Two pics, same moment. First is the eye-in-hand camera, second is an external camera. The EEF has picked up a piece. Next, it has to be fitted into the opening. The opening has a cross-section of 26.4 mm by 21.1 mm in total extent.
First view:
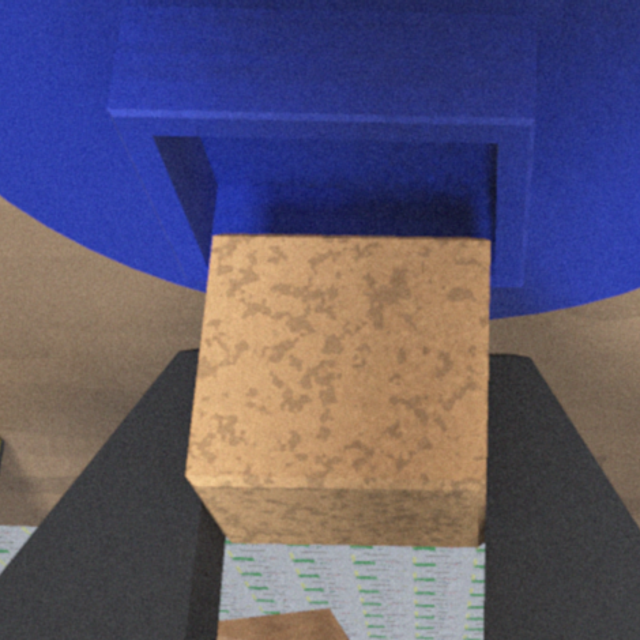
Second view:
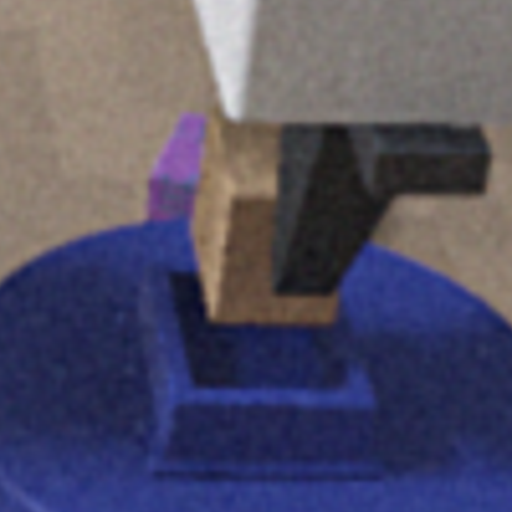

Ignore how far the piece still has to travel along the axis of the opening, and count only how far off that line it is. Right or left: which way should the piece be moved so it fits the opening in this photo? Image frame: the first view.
left
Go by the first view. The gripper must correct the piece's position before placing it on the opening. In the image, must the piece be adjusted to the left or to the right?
To the left
